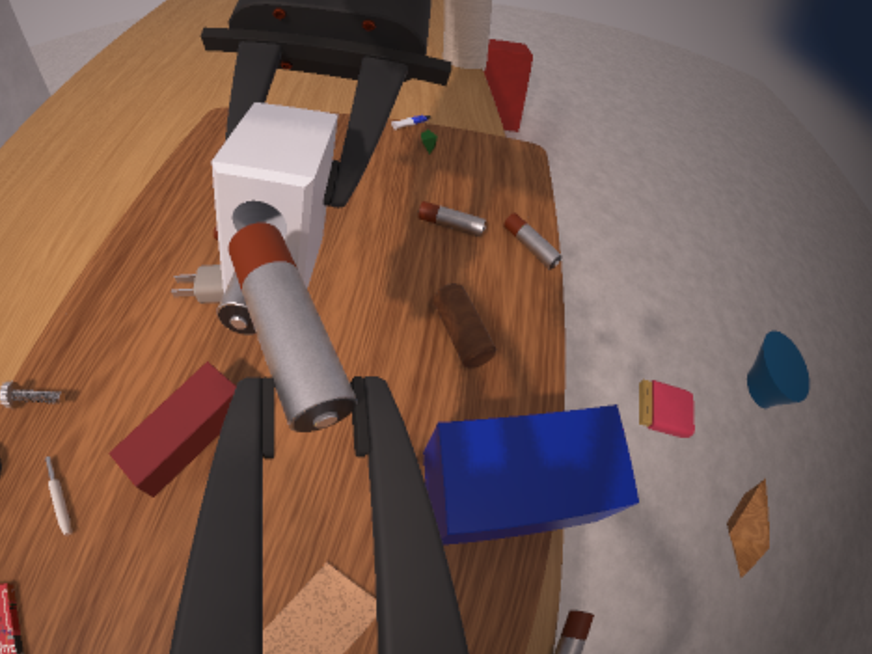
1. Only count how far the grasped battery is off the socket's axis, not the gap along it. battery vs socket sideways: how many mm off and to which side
1.1 mm, right
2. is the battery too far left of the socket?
no
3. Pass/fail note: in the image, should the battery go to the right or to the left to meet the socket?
To the left
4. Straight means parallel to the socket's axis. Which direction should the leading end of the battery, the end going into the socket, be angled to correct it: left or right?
right
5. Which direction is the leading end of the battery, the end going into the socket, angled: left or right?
left
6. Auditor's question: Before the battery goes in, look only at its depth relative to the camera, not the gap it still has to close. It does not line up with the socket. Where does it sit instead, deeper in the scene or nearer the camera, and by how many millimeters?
Nearer the camera, 3.4 mm
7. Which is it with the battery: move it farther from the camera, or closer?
Move it farther from the camera, 3.4 mm.
